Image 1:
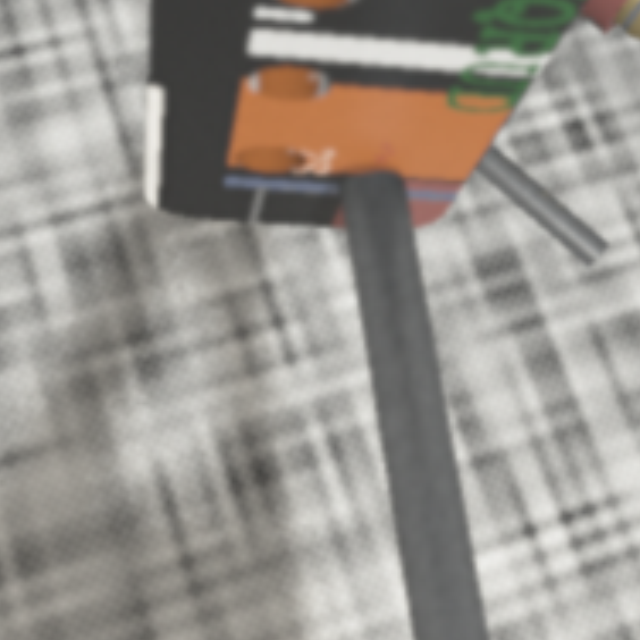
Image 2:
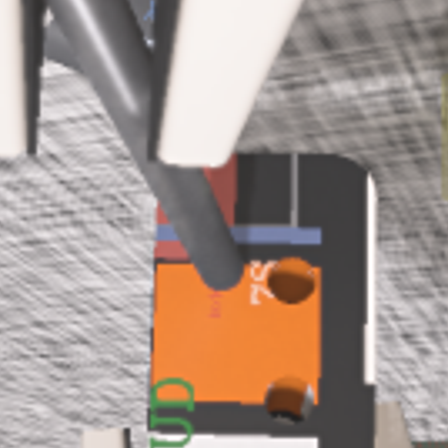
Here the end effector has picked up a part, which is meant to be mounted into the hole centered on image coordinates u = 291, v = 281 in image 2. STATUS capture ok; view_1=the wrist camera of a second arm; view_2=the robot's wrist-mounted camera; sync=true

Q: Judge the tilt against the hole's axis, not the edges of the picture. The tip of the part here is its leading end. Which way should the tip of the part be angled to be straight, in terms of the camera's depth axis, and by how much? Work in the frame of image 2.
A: Toward the camera, 5°

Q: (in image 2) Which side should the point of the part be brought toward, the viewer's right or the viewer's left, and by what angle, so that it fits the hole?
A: The viewer's left, 9°

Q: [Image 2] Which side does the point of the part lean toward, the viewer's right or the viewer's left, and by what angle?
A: The viewer's right, 9°

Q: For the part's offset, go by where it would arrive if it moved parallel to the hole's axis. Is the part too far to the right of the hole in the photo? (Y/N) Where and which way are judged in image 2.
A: N

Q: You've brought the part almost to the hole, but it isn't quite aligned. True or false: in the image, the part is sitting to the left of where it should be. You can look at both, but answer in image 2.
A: True
